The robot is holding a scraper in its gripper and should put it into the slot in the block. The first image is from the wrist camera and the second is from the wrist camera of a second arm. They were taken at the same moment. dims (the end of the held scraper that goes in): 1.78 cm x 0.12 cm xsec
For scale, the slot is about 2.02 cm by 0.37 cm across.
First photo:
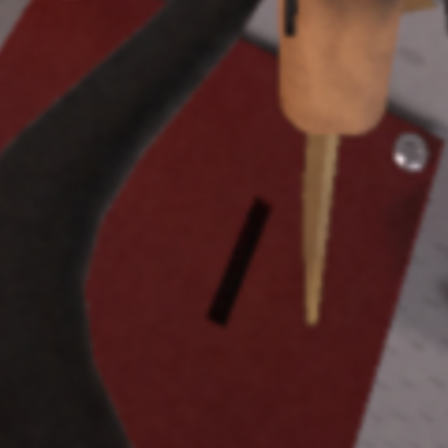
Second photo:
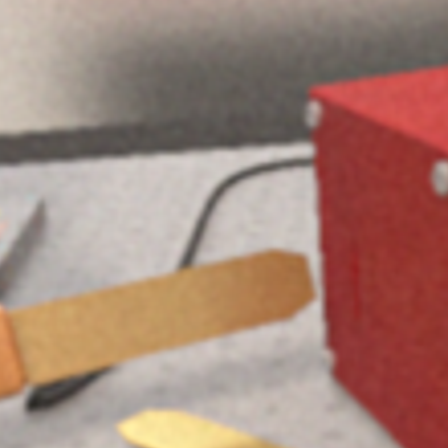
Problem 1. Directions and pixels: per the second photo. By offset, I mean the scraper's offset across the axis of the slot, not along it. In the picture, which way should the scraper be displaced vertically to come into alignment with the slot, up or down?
Down
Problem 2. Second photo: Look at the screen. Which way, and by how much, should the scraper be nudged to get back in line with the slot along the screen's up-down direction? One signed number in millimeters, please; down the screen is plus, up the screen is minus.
+2.9 mm
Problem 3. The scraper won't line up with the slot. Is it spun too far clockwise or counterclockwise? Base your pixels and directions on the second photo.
It's spun 25° too far counterclockwise.
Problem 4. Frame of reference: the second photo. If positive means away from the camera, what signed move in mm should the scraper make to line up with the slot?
-10.9 mm
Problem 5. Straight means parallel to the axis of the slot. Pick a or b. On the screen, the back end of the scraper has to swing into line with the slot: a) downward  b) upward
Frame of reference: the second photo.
b
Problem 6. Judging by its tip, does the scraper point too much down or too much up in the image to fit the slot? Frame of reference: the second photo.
up
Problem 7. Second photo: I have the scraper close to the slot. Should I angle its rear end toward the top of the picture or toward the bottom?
Top
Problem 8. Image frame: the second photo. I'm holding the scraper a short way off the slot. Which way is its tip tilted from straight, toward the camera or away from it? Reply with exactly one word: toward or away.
away
